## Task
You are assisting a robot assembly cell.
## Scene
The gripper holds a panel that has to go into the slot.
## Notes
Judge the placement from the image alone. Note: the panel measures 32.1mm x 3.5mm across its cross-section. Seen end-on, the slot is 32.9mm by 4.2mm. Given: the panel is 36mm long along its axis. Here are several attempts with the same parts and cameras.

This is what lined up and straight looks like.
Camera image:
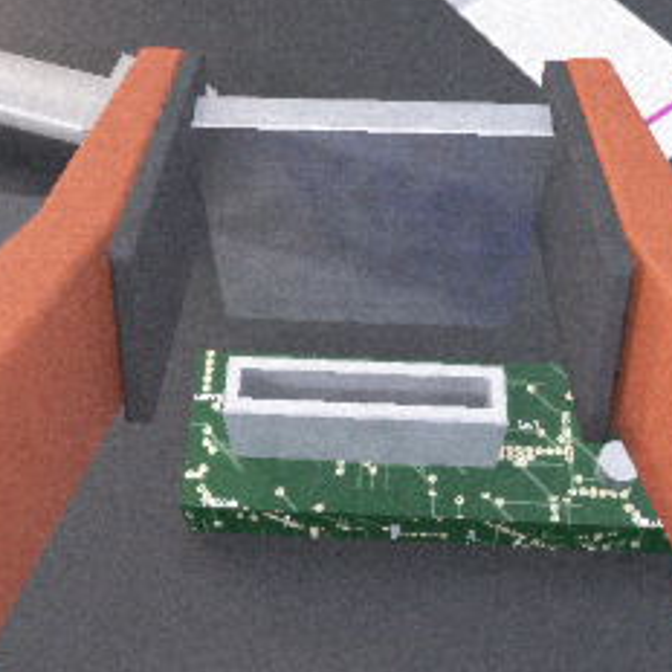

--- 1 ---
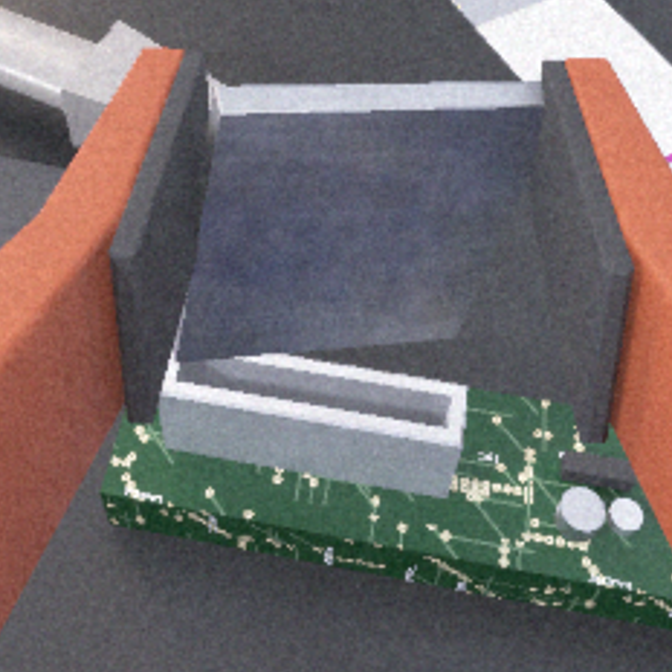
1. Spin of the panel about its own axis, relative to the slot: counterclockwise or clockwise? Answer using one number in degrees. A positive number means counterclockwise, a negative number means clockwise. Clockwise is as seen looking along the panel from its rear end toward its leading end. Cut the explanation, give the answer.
22

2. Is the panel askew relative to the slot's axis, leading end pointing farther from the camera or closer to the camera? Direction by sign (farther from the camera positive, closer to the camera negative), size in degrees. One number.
-8

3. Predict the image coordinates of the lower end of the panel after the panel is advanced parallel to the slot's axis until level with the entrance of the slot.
[312, 389]

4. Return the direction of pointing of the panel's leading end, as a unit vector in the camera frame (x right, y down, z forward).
[-0.19, 0.75, 0.63]

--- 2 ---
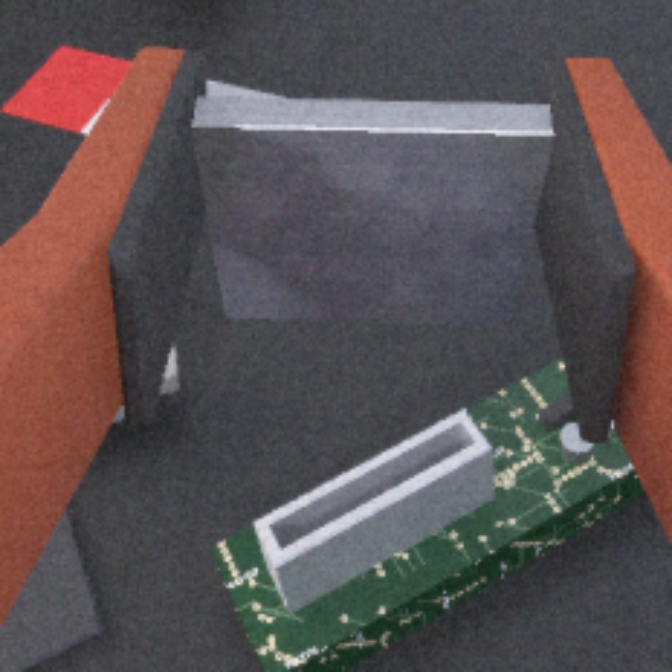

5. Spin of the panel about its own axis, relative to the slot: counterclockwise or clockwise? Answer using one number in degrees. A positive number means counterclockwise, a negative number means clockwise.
-30

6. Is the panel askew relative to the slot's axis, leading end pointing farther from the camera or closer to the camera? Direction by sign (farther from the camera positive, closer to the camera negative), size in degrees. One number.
10

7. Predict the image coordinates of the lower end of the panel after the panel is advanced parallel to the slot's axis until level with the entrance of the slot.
[396, 518]

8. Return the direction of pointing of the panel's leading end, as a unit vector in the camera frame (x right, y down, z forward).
[0.03, 0.64, 0.76]

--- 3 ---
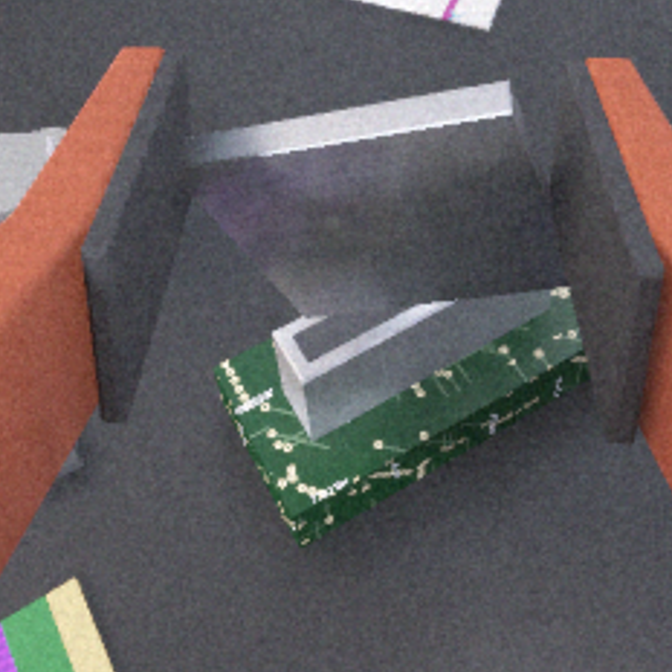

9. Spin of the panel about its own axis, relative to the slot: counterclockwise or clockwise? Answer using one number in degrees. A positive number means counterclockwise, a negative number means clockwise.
-32

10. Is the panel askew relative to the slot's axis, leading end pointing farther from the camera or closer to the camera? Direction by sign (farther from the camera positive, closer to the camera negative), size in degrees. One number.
8

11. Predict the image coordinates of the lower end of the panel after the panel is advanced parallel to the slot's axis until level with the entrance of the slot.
[437, 315]

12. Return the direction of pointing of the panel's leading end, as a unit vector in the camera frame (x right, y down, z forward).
[0.35, 0.55, 0.76]

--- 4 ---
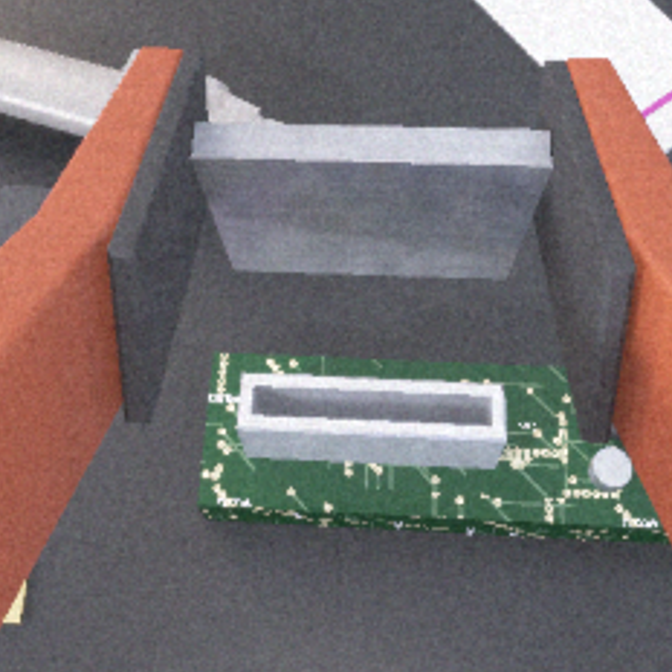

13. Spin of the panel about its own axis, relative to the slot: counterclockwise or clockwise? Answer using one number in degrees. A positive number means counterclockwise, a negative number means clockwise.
0

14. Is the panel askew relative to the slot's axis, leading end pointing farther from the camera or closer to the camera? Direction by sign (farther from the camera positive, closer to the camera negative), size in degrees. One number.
7

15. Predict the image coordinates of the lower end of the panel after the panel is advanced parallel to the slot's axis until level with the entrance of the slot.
[368, 343]

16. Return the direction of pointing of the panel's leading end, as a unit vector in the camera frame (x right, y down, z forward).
[0.05, 0.44, 0.89]
